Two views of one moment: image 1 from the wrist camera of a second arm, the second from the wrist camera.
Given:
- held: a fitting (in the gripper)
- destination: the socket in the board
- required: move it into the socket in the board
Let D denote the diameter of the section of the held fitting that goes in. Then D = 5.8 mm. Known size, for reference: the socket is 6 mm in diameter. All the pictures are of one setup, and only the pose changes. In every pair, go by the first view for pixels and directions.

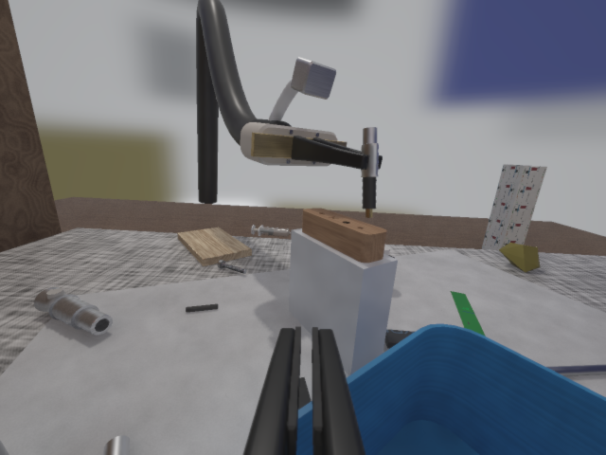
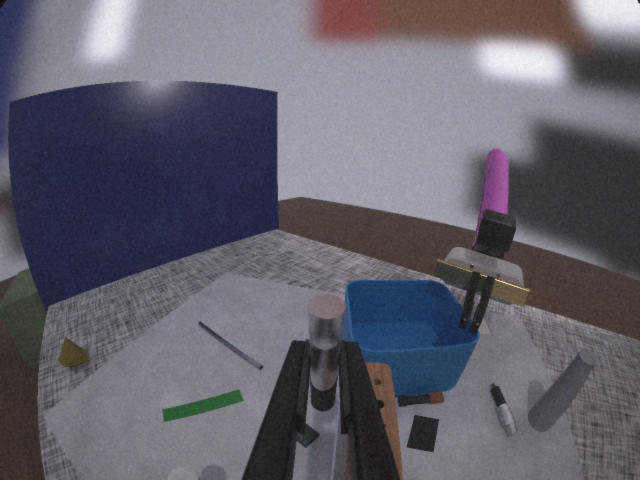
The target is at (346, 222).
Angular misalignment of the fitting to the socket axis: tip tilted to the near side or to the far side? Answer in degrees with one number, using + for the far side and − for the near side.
-4
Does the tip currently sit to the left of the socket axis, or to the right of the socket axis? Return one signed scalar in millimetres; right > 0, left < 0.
+16.9
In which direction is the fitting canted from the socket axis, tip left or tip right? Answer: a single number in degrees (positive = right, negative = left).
+6
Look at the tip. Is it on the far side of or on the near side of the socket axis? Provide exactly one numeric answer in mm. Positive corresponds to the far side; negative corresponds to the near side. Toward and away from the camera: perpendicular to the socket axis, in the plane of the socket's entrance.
+22.5

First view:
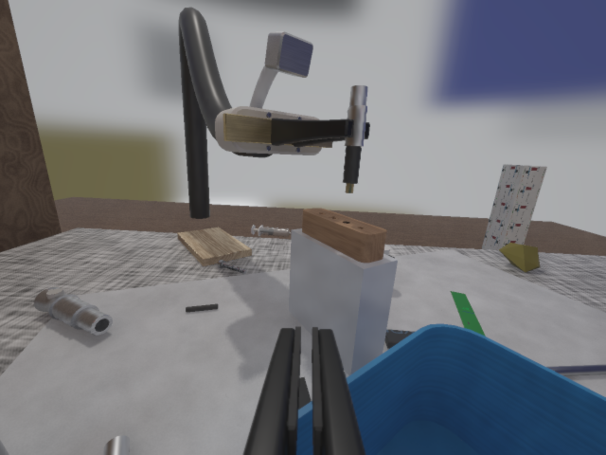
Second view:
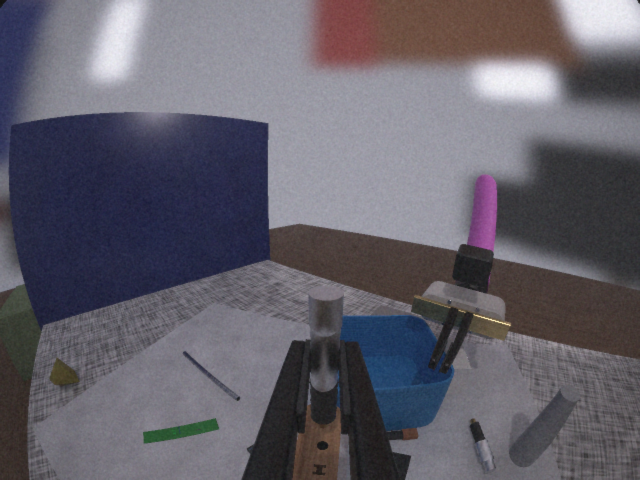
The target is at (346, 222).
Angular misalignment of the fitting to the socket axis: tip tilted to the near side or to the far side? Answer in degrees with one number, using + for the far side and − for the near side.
0
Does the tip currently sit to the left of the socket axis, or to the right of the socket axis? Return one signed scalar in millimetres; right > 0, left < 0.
0.0
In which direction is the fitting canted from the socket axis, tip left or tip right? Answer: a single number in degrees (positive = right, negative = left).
0
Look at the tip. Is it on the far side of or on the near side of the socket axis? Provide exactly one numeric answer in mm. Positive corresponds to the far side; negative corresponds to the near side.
0.0

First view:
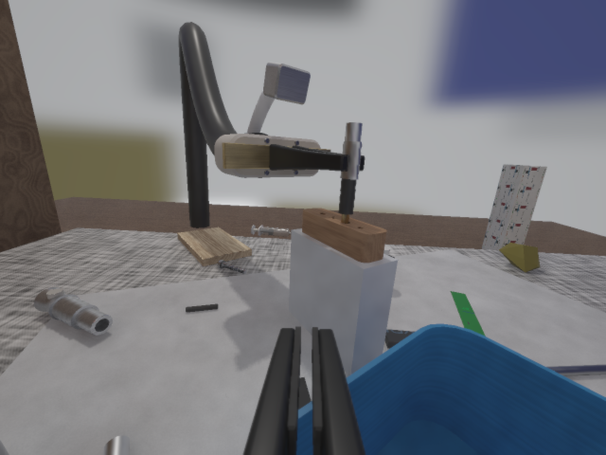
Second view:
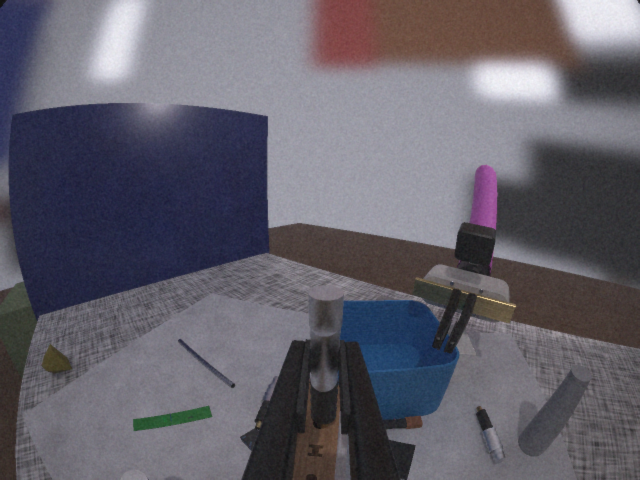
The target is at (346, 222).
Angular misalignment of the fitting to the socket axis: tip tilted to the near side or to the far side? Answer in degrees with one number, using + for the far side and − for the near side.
0
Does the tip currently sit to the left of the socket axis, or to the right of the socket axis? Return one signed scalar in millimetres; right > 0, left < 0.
-1.1
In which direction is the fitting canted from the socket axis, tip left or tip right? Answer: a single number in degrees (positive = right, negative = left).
0
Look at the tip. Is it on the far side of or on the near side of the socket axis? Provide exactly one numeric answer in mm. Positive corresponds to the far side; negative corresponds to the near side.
-1.3

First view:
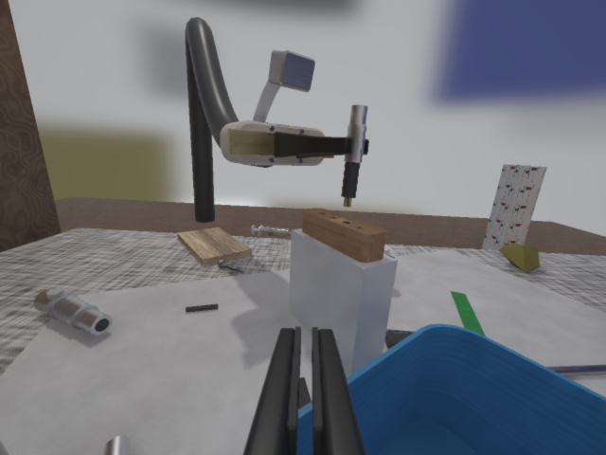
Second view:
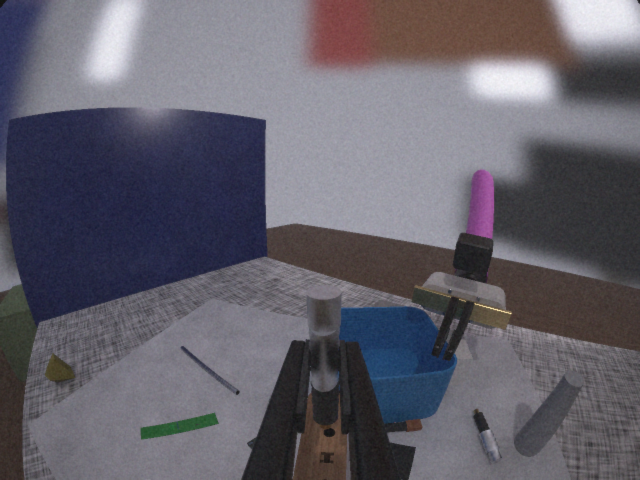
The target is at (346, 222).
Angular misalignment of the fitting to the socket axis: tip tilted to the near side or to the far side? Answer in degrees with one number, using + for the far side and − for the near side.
-1
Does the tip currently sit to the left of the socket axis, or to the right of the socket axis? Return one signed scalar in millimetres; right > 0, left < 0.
-0.6
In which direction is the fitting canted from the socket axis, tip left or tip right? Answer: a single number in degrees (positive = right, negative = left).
-2
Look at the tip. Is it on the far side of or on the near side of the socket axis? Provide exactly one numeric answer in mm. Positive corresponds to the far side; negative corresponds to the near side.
+3.4

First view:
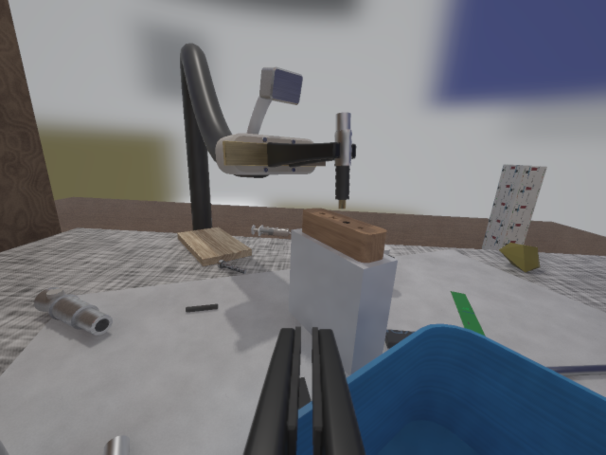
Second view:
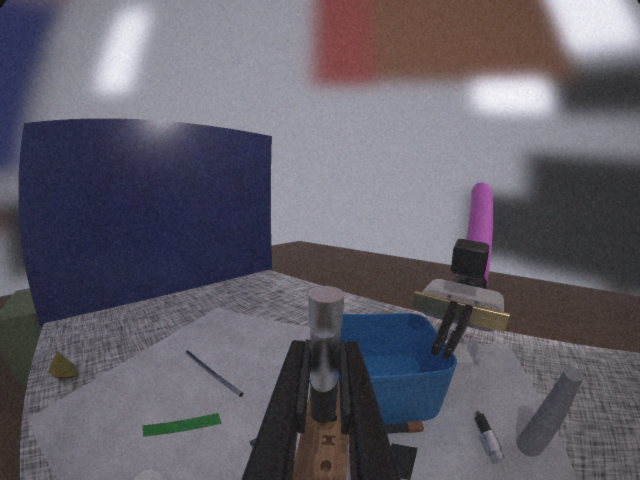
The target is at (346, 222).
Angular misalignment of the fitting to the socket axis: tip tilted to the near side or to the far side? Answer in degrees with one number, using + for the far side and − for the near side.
-4
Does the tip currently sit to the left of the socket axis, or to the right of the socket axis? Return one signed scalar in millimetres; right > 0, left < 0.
-4.2
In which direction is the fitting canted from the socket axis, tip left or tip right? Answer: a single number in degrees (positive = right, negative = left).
+4
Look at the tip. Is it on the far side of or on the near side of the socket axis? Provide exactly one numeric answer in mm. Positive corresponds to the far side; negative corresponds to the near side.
+9.8
